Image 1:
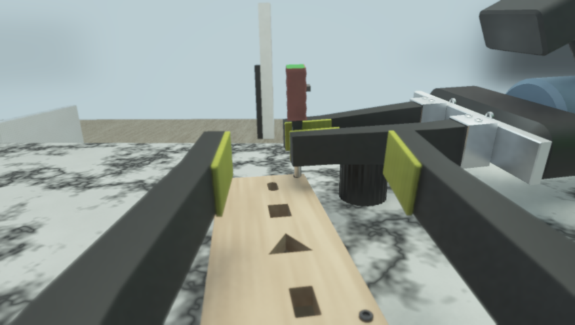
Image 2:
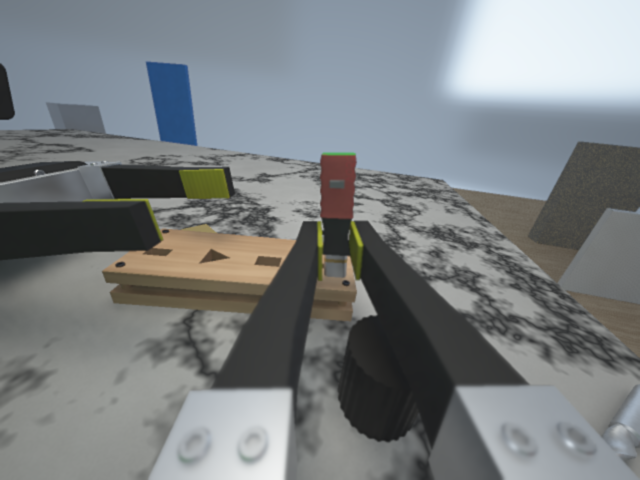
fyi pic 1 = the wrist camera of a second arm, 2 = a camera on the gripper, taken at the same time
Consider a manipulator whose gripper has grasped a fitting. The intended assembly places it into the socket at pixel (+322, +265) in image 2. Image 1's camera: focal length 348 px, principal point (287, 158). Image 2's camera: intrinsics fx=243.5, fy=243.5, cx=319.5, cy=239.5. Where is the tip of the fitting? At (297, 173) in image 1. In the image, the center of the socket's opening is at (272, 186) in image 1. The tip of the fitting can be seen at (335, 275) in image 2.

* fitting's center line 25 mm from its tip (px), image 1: (296, 132)
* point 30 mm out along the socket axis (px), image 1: (271, 134)
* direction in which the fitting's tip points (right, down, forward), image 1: [0.03, 0.92, 0.38]
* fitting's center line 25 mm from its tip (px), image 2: (336, 232)
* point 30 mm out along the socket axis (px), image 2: (327, 219)
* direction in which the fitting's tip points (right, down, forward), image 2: [0.00, 0.90, 0.43]
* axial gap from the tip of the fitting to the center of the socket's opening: 4.6 mm
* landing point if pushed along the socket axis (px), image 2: (333, 282)
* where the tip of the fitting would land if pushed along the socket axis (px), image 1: (297, 180)
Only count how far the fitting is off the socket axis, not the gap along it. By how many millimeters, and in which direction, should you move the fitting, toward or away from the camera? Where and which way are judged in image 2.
14.8 mm away from the camera
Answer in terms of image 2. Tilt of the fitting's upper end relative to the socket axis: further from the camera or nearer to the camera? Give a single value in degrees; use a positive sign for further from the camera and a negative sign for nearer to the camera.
1
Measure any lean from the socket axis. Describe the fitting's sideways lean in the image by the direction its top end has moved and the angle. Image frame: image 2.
Left, 6°
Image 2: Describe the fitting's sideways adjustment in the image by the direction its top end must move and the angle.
Right, 6°
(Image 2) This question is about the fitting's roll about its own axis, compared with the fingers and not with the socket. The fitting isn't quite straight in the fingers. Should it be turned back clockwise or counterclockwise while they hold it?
It should be turned back counterclockwise, 8 degrees.
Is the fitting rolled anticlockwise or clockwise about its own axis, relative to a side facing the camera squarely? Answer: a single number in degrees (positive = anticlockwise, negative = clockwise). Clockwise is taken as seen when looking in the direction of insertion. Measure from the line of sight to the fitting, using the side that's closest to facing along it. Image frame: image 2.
-3
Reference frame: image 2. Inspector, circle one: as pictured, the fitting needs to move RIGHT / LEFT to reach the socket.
Left
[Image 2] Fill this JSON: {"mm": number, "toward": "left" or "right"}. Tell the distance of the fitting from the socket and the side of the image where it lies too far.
{"mm": 7.7, "toward": "right"}
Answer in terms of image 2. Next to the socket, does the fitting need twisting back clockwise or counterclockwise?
counterclockwise
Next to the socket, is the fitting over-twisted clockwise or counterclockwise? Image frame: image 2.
clockwise
